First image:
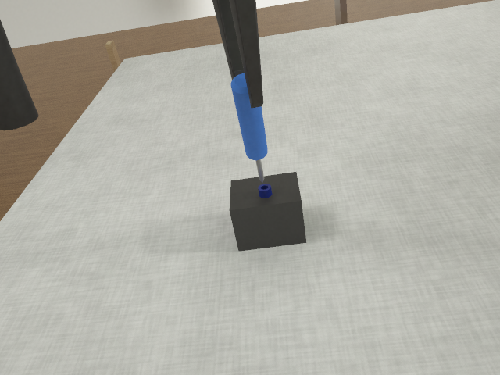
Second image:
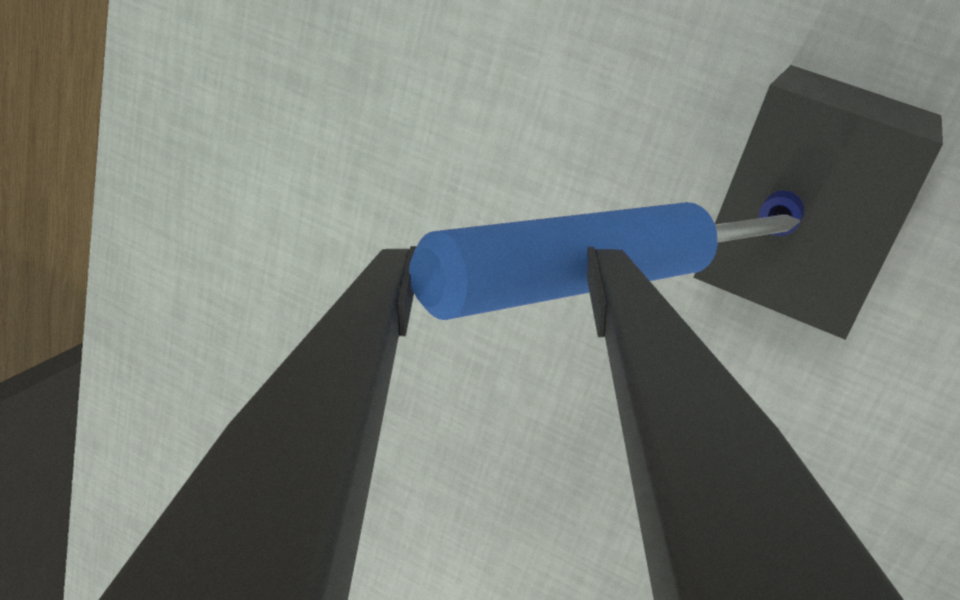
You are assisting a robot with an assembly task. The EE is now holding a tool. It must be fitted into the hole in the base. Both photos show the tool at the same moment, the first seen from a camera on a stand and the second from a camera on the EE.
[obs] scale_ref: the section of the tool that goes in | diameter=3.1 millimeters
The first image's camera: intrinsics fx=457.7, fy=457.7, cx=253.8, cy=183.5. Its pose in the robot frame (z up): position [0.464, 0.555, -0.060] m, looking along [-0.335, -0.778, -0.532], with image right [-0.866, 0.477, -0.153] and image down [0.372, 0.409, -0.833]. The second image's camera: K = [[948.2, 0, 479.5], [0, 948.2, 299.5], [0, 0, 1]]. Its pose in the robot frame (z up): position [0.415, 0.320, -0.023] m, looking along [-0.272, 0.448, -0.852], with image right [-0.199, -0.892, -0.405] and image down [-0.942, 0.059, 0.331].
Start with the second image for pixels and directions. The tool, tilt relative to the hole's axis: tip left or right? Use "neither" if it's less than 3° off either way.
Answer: right

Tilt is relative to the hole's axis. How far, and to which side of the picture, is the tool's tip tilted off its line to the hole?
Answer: 27° to the right

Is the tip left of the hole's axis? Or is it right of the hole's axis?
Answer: right
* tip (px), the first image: (262, 182)
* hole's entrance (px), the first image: (264, 187)
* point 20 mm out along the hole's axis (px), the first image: (259, 157)
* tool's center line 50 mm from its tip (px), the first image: (253, 132)
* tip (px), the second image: (798, 220)
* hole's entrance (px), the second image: (779, 216)
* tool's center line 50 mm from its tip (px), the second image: (619, 248)
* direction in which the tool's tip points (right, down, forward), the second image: [0.77, -0.14, 0.63]
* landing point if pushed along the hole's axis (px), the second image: (799, 219)
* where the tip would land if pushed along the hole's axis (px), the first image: (262, 184)
